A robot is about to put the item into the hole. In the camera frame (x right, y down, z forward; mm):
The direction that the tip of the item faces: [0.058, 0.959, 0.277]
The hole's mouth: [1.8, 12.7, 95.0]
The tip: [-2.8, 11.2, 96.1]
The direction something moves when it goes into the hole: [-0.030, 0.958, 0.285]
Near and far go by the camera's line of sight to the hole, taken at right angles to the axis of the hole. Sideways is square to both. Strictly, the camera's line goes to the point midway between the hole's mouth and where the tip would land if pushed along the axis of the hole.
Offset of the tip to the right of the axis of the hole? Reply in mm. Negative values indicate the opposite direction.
-4.6

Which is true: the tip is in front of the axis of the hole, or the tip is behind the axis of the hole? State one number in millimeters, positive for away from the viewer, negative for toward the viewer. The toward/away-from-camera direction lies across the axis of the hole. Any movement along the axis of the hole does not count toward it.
1.5

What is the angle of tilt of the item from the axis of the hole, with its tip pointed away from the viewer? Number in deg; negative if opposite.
0

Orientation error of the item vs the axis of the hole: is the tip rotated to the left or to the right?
Right
